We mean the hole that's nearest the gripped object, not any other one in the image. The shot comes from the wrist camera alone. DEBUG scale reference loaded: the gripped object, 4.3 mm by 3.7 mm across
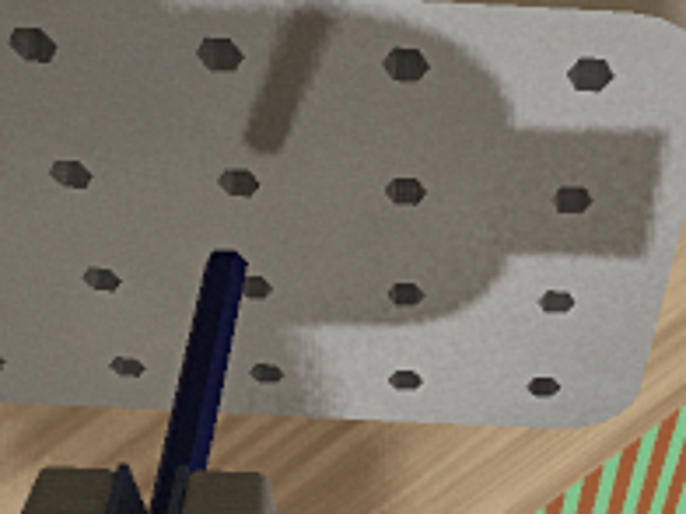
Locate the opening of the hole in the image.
(238, 183)
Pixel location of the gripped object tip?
(227, 260)
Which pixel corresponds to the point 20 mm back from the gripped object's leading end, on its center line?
(191, 424)
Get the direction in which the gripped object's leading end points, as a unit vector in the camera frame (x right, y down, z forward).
[0.02, -0.76, 0.65]
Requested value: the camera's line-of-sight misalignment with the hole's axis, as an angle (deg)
46°
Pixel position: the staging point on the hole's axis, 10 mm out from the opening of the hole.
(223, 253)
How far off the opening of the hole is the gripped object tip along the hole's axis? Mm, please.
9 mm
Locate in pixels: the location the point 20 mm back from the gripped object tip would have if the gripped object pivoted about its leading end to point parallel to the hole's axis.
(191, 424)
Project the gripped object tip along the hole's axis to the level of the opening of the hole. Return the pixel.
(240, 199)
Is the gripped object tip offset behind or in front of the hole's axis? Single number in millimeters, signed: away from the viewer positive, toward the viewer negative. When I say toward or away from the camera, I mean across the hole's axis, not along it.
2
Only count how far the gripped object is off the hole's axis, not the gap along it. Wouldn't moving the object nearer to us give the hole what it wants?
Yes
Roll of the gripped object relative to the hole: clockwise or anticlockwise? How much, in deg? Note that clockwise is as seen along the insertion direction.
Can't tell exactly from this view: somewhere between 11° clockwise and 18° anticlockwise. I'd look again from closer, or from another side.
